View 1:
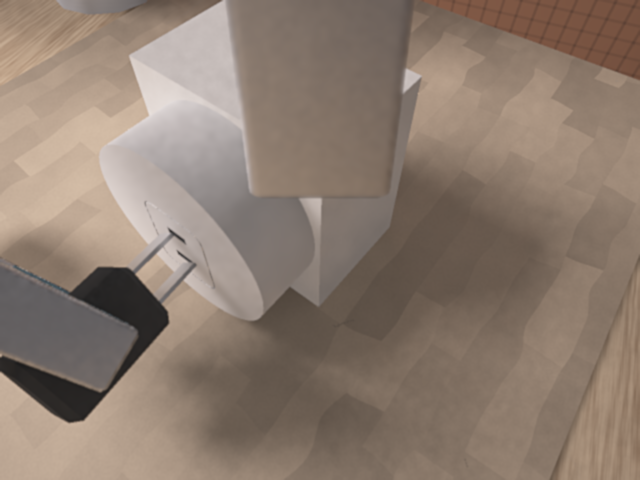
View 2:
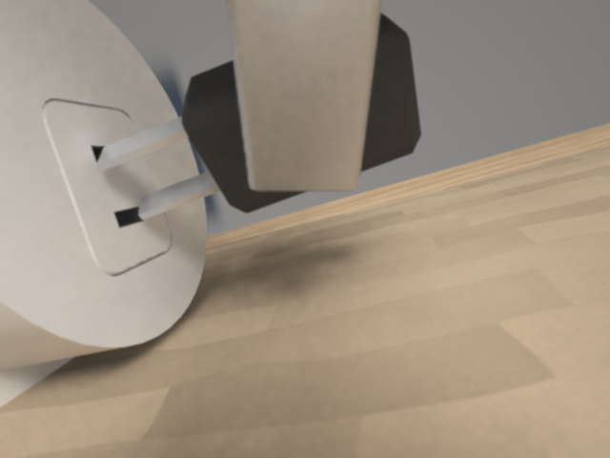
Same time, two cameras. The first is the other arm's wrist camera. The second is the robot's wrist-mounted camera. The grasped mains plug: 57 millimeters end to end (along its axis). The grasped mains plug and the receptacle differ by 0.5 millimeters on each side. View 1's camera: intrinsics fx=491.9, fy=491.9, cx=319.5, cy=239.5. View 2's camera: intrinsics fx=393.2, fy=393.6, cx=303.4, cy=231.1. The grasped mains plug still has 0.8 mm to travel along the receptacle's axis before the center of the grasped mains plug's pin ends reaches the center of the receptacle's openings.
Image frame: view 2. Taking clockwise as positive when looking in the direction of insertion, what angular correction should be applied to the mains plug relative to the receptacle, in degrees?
35°

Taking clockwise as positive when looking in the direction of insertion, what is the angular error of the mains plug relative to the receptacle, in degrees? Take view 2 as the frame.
-35°

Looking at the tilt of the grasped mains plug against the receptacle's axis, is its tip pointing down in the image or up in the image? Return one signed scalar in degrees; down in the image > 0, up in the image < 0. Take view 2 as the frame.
4

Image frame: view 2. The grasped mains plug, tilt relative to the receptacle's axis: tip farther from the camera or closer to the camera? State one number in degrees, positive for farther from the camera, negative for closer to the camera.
-9

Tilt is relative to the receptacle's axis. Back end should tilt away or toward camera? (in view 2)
toward
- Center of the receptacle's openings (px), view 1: [181, 247]
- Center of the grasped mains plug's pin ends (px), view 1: [179, 248]
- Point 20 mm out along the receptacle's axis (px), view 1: [132, 289]
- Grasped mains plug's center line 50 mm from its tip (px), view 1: [57, 374]
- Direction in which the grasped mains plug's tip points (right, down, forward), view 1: [0.49, -0.66, 0.57]
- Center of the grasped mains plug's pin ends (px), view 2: [122, 185]
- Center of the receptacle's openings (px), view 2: [118, 185]
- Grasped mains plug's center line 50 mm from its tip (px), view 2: [364, 92]
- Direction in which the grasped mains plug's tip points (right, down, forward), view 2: [-0.94, 0.33, 0.09]
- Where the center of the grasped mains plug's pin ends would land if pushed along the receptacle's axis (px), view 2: [119, 186]
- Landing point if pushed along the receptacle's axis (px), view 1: [181, 247]
